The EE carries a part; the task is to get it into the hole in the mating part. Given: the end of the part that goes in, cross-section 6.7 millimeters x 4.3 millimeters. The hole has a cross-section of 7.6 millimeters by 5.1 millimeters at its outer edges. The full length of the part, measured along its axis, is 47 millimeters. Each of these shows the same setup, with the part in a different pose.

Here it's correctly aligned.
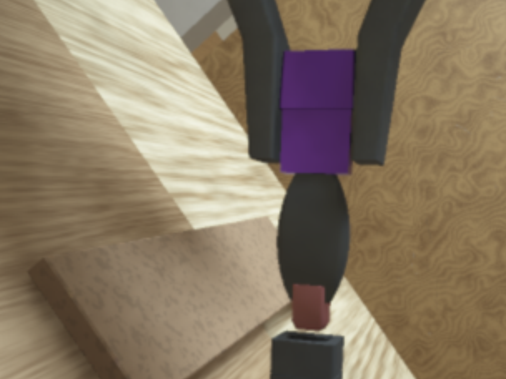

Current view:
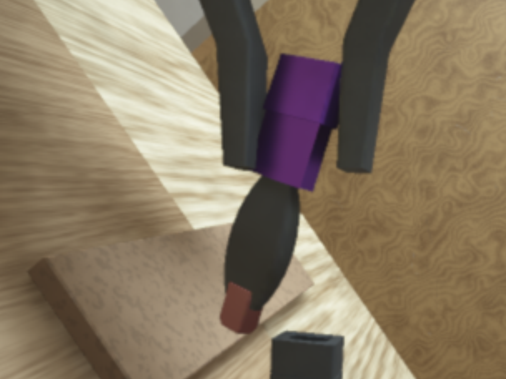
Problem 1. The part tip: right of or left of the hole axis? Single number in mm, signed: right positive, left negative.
-13.2

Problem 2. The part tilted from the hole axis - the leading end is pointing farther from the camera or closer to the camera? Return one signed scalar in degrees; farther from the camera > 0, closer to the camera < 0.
6

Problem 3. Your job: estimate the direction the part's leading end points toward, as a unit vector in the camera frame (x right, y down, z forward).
[-0.30, 0.94, 0.16]

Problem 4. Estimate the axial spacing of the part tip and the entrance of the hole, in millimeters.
0.9

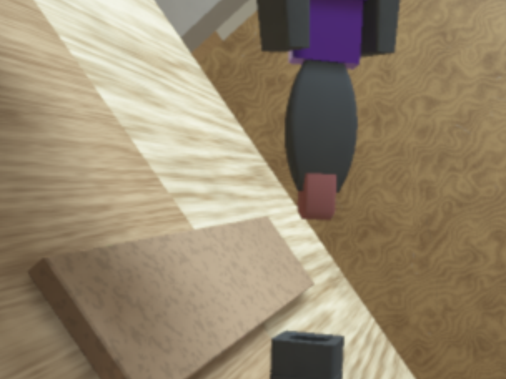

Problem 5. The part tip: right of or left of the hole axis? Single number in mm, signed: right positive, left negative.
0.5

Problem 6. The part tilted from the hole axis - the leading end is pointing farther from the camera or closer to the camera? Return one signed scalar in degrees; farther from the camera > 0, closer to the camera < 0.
0

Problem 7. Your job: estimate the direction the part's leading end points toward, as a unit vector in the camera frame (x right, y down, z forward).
[-0.04, 1.00, 0.09]

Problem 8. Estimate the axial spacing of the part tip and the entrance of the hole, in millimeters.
20.9

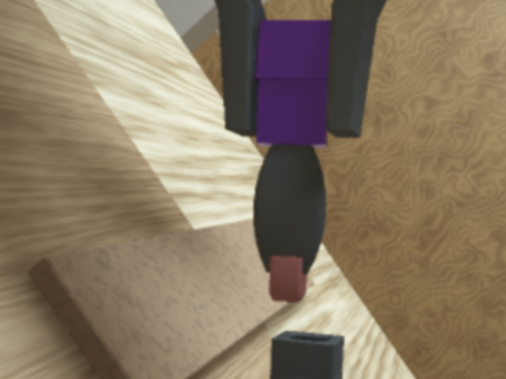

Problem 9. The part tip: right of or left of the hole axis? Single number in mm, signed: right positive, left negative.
-4.3

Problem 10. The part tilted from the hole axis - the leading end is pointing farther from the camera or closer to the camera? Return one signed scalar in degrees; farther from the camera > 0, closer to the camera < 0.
0

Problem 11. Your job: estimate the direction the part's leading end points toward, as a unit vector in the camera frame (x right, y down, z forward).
[-0.04, 1.00, 0.09]

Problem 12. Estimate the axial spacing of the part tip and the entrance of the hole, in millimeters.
6.3

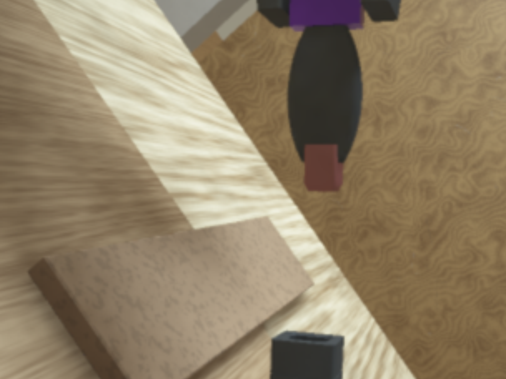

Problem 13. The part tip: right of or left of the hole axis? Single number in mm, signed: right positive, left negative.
1.1

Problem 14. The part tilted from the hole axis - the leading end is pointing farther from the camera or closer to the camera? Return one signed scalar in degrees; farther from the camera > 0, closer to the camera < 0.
5

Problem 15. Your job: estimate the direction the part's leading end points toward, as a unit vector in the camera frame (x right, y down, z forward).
[-0.03, 0.99, 0.17]

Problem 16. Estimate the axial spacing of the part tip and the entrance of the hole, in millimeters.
25.9
